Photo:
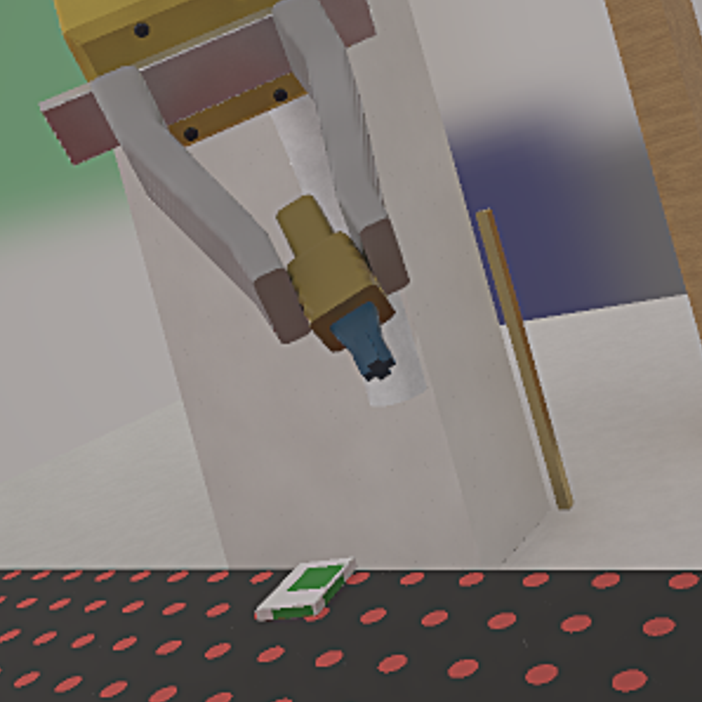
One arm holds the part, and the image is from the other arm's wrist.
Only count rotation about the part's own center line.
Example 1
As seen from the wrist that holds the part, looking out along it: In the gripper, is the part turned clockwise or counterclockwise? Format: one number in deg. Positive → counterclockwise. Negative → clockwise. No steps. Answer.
-11
